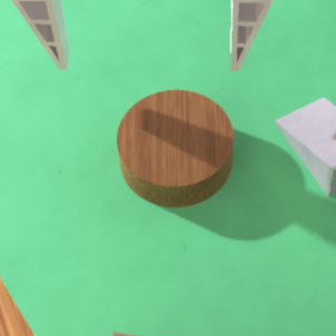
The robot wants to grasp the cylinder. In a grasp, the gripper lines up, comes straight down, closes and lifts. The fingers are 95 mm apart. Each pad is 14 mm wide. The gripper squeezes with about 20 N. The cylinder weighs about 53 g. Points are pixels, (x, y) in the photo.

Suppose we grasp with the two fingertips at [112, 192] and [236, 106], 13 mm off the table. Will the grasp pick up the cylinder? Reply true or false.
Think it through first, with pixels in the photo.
Way in: clear.
The fingers overlap it by 11 mm from their tips.
Width at the pads: 67 mm
Once gripped, the pads press on it head-on.
Weight: about 53 g
Center of mass: [175, 147], 1 mm horizontally from the middle of where it's gripped
The pads can hold that.
Answer: true
